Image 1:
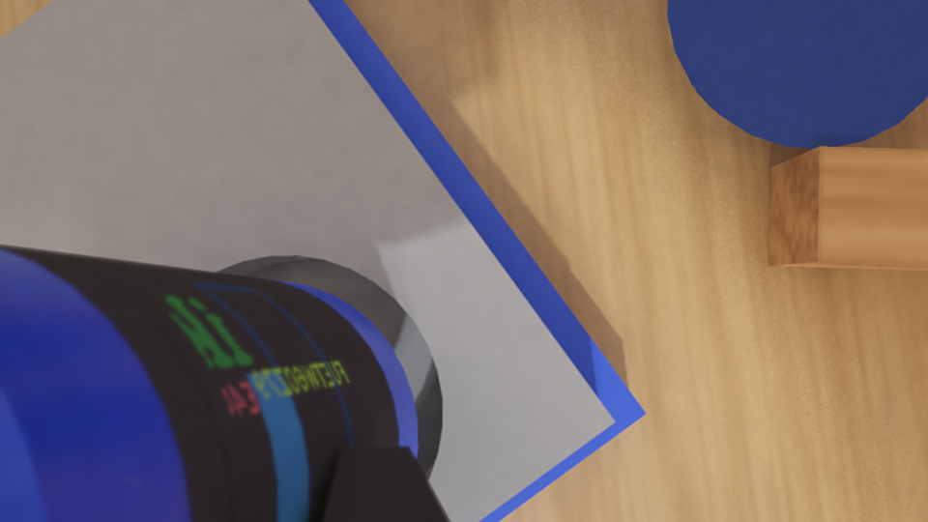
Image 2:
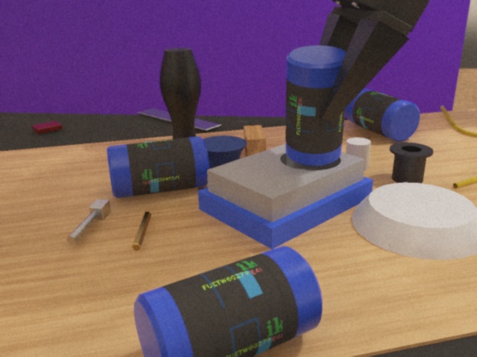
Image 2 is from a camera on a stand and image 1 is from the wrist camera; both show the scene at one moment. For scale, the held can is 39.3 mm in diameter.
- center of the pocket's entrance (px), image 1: [285, 413]
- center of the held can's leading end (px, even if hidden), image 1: [276, 431]
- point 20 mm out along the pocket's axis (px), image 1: [244, 438]
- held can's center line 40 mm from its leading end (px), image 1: [82, 489]
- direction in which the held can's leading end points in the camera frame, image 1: [0.19, 0.08, 0.98]
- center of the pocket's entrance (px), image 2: [310, 159]
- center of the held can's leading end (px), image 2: [313, 153]
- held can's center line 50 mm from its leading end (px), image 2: [316, 87]
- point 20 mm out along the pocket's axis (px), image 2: [311, 132]
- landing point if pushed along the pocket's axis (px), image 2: [312, 159]
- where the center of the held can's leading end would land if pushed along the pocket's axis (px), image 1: [284, 426]
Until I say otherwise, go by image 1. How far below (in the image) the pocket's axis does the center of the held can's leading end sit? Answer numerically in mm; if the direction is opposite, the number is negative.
+1.8
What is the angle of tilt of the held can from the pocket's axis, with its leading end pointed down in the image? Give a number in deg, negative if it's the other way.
+2
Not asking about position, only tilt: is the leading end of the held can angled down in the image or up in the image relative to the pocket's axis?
down
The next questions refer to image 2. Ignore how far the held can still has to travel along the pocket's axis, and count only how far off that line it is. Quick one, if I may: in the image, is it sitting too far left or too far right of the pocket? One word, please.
right
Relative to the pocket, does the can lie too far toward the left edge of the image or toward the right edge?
It lies too far toward the right edge.
